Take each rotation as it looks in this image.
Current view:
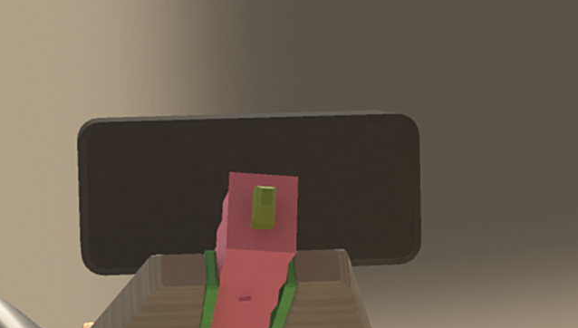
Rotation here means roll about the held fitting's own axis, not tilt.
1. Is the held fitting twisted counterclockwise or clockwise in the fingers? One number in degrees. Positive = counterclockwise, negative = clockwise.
-6
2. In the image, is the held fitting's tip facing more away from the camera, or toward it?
toward
